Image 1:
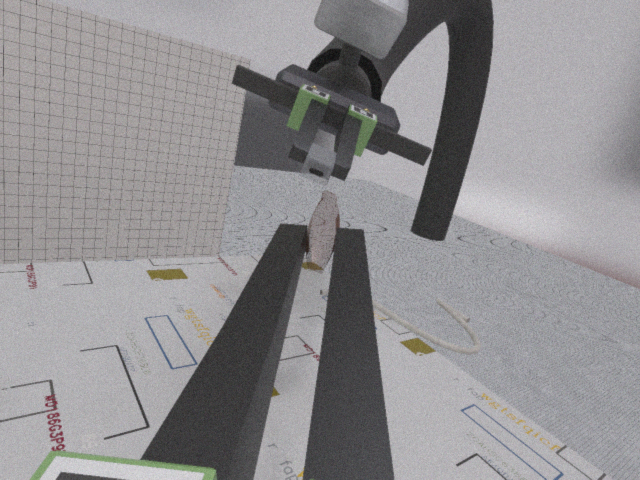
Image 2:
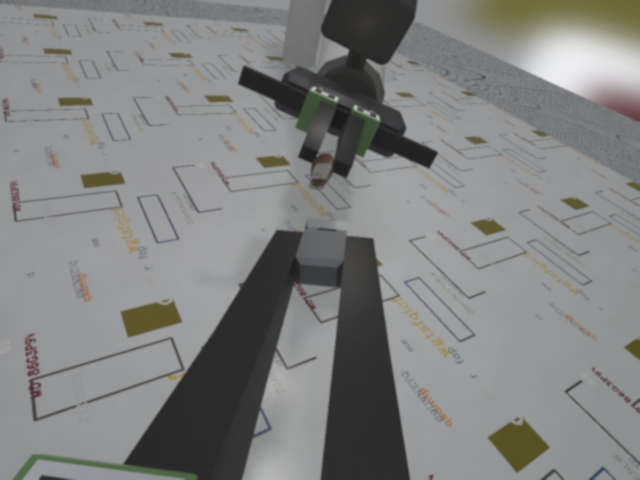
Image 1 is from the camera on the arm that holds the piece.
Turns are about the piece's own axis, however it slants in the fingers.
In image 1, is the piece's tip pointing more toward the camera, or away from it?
away
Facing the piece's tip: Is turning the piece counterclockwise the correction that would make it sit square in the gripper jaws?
no
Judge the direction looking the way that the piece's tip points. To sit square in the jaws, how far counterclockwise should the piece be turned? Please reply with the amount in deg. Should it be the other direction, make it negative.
+21
